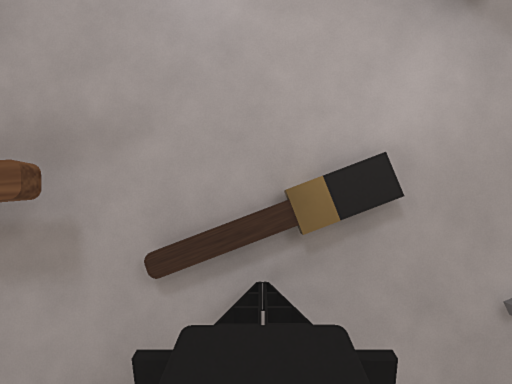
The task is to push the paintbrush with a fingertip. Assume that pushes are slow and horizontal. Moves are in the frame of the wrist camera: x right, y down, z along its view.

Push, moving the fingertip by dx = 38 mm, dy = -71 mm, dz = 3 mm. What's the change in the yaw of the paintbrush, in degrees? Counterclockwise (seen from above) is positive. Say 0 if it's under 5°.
13

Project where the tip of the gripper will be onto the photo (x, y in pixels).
(318, 179)

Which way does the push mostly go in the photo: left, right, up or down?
up

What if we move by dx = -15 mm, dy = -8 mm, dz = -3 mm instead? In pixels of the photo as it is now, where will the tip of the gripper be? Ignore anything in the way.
(240, 275)

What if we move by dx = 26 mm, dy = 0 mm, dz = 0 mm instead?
(301, 286)

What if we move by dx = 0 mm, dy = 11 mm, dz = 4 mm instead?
(261, 300)

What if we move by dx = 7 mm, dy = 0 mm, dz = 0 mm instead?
(272, 286)
